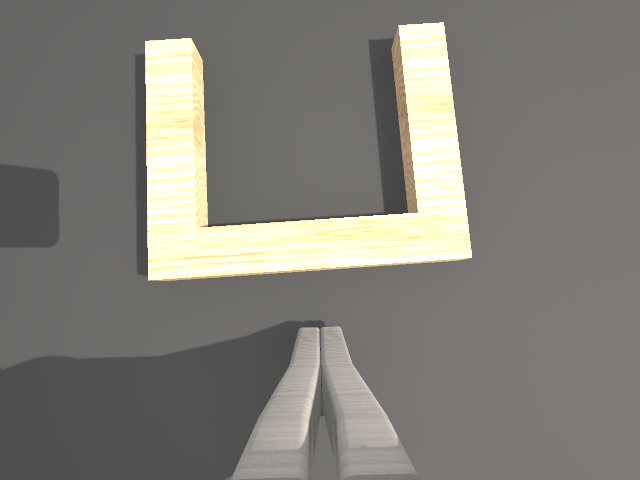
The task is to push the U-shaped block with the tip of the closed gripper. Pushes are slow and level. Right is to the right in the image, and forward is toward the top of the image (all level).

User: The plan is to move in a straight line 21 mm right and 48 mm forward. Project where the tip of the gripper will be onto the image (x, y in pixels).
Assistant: [379, 211]

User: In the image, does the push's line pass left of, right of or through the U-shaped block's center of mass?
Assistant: Right of it

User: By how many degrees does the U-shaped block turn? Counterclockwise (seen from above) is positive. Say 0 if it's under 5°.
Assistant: 20

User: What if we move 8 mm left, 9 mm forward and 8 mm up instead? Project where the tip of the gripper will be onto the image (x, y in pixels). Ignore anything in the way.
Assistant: [296, 325]

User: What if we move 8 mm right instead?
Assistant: [343, 349]

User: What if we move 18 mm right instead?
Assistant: [372, 349]

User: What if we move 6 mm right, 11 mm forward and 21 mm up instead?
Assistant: [340, 320]
